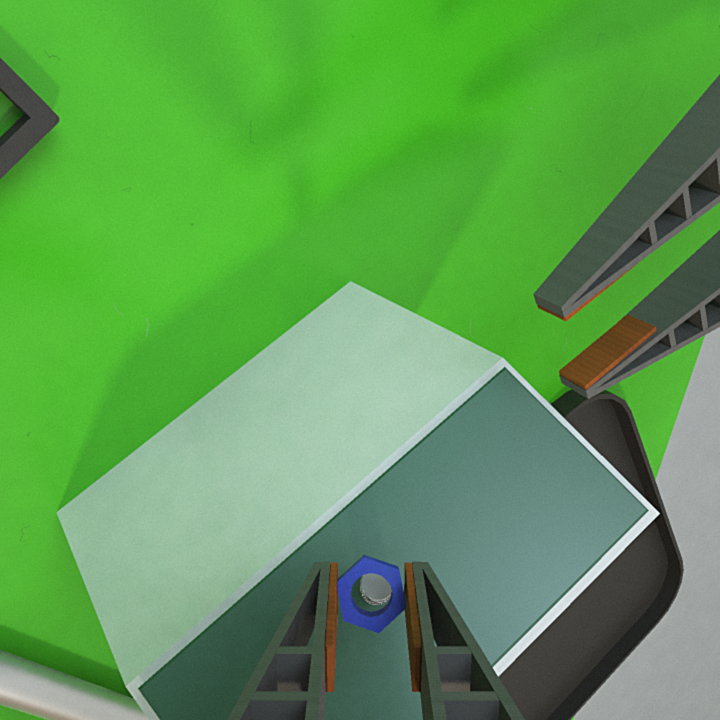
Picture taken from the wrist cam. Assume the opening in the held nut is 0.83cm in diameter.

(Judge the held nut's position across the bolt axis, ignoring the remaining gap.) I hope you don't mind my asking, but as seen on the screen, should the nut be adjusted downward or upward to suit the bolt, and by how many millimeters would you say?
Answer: Upward, 2.2 mm
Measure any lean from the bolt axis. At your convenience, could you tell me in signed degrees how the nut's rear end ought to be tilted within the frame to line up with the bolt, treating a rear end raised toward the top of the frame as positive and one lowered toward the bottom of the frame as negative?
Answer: +11°
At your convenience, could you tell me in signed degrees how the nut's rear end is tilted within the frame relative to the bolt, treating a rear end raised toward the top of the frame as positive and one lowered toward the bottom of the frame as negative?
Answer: -11°
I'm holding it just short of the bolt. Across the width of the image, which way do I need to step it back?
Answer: To the right.
